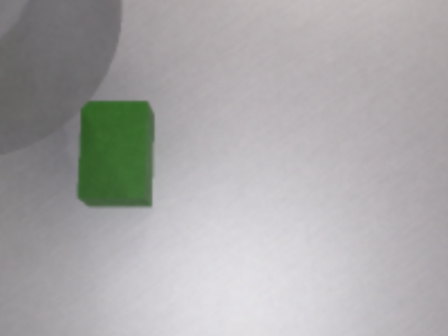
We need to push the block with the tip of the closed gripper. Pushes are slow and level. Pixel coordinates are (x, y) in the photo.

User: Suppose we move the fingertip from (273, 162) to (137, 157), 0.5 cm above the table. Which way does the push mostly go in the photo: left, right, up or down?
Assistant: left

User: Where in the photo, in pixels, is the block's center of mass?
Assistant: (117, 154)

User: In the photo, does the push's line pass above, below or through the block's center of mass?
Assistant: Through it

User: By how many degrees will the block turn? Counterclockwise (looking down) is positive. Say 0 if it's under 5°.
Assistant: 0
